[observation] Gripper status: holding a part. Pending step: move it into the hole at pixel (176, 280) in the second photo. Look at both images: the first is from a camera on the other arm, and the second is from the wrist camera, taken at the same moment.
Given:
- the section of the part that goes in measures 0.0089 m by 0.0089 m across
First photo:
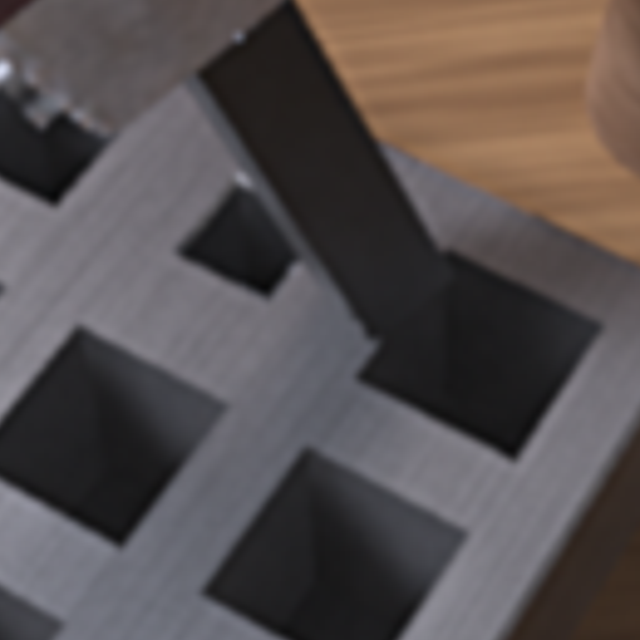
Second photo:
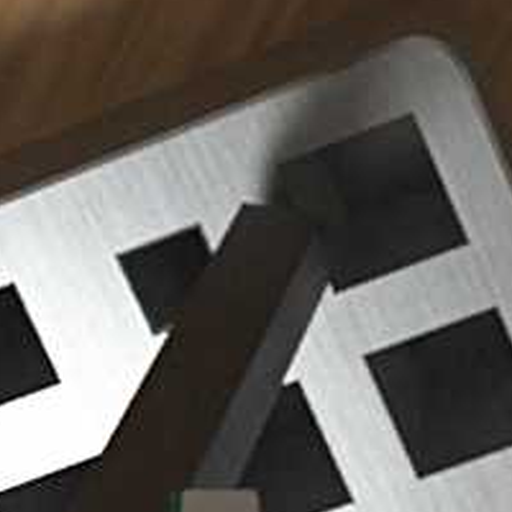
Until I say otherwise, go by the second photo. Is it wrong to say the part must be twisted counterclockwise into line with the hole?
No
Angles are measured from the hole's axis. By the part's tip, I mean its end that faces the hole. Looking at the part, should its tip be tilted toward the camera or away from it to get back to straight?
away
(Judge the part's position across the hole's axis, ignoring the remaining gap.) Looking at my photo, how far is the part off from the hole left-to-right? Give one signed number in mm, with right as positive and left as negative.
+9 mm
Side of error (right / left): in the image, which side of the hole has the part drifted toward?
Right
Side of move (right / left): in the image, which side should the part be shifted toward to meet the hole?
Left
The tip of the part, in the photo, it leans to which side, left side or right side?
right
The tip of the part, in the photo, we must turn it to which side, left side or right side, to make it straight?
left
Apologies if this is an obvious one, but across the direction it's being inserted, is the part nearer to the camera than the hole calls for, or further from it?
nearer
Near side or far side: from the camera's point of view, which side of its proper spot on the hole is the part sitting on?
Near side
